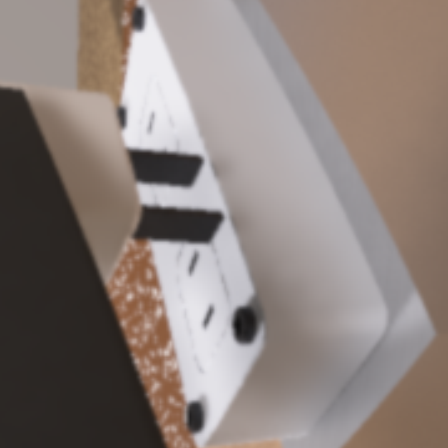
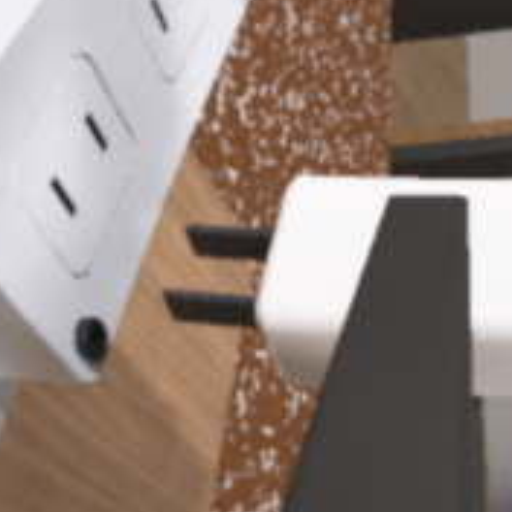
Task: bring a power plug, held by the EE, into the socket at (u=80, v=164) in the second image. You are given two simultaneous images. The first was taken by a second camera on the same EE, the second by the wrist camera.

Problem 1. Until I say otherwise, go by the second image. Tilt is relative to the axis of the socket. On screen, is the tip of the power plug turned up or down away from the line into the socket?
up
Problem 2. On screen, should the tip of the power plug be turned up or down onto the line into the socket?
down
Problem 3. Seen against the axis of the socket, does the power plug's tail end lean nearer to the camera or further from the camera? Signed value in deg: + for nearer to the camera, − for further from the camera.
-6
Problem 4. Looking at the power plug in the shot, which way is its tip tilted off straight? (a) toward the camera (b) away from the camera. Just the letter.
a
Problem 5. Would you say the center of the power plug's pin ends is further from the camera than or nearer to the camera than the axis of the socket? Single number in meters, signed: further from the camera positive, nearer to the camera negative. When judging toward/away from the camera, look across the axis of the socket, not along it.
+0.0179
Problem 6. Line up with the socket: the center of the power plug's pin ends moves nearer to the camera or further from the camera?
Nearer
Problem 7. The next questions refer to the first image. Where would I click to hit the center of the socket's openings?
(200, 289)
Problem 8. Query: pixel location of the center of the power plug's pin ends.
(207, 199)
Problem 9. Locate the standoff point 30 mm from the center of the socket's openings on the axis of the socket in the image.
(43, 295)
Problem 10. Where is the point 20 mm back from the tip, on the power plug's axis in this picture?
(93, 188)
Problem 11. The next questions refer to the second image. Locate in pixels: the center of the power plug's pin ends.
(178, 271)
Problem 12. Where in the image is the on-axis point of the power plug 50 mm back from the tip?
(508, 287)
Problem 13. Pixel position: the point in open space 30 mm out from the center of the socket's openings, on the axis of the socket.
(275, 149)
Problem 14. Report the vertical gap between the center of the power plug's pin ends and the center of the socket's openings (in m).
0.0046 m
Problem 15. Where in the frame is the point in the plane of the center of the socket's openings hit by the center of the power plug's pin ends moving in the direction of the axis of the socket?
(153, 272)
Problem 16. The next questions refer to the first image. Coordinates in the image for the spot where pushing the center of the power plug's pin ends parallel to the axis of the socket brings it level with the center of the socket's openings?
(233, 198)
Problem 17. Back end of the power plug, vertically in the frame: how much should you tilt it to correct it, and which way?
5°, down
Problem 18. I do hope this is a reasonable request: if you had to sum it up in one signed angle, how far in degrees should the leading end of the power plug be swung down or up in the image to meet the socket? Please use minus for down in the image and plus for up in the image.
+5°
